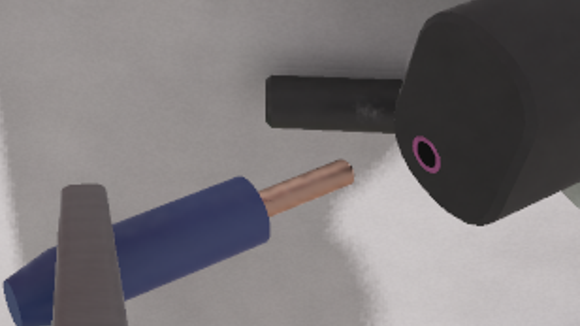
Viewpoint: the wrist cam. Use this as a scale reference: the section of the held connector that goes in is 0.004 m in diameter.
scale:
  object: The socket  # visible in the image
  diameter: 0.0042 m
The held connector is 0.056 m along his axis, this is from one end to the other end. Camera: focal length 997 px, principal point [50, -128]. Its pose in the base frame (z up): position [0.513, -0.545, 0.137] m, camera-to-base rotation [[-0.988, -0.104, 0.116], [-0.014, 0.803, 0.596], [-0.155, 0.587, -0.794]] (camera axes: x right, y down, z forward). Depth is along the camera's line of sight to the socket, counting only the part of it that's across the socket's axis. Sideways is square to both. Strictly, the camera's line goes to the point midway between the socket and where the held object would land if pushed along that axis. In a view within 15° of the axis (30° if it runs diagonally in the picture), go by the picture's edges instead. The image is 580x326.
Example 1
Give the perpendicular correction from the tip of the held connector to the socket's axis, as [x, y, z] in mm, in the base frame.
[-1.5, -0.5, 2.3]
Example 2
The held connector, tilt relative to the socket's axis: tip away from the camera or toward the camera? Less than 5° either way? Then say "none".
none
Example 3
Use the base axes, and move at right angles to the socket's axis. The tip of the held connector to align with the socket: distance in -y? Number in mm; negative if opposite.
0.5
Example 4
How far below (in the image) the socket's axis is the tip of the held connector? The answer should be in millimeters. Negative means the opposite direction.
-2.2
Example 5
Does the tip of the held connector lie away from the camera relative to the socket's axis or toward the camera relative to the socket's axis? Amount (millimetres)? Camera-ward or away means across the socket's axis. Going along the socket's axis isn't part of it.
away, 1.7 mm
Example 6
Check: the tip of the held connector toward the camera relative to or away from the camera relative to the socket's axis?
away
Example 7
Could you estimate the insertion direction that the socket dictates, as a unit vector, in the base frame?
[-0.83, 0.00, -0.55]
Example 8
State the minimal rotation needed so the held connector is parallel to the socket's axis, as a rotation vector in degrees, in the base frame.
[-1, 0, 1]
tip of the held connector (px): [348, 170]
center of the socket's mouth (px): [426, 154]
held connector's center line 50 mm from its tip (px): [53, 288]
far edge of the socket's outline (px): [419, 157]
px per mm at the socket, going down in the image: 6.9
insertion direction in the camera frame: [0.91, -0.24, 0.34]
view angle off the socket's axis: 56.1°
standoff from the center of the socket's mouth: 12.8 mm
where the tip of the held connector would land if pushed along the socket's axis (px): [413, 143]
